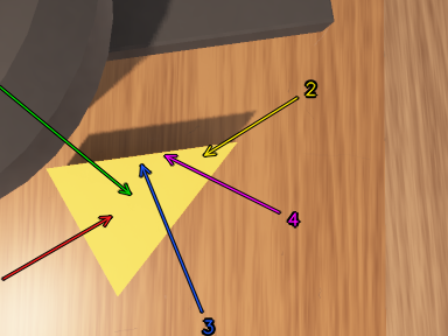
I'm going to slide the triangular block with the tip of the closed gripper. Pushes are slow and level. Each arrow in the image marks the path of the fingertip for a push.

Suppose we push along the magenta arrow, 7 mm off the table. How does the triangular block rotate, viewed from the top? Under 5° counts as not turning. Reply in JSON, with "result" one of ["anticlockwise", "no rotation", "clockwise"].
{"result": "anticlockwise"}

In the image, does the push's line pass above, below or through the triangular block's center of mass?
Above it

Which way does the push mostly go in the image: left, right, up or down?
left

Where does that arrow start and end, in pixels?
From (279, 212) to (165, 155)
